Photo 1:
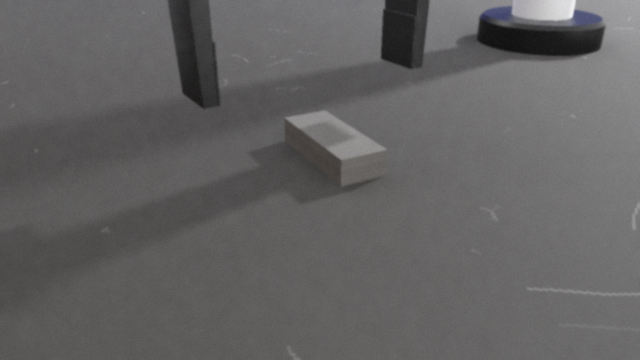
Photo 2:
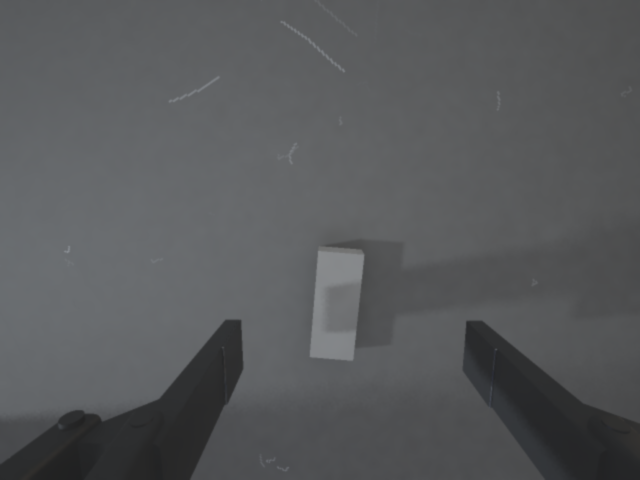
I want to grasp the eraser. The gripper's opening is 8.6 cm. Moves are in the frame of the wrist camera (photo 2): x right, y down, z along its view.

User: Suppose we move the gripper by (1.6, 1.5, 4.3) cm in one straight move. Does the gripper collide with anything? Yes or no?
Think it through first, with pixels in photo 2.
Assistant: Path of the gripper's tip: (352, 345) to (375, 346)
Height above the table: 3.3 cm to -0.8 cm
After 4.0 cm, a finger hits the table at (284, 327).
Answer: Yes
